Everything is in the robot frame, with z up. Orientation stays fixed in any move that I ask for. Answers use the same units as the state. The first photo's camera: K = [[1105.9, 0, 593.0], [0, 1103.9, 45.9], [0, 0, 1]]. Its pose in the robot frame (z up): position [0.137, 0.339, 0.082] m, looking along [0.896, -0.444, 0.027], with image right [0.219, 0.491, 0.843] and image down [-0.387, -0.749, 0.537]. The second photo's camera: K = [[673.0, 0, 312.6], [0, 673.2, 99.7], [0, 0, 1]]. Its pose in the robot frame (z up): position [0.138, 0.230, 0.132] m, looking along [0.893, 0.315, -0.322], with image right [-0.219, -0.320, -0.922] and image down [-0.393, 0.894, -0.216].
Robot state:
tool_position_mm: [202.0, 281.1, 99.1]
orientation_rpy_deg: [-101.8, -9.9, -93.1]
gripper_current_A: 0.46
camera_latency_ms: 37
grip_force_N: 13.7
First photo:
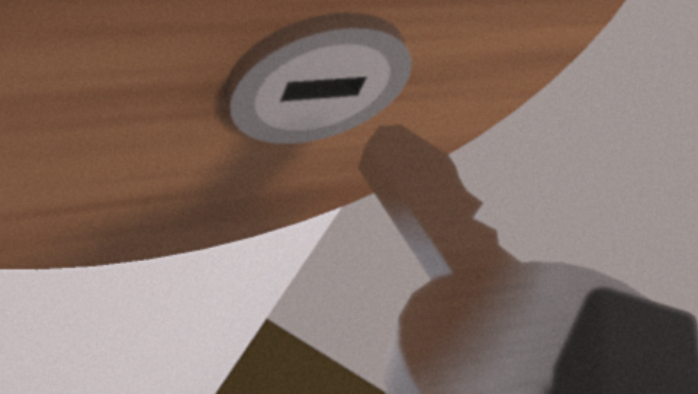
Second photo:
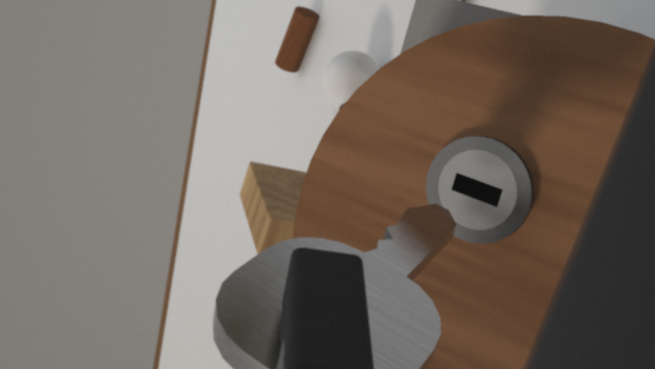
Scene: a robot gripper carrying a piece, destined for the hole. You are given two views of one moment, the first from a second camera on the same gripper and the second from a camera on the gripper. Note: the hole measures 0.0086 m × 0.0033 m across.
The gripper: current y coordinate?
281.1
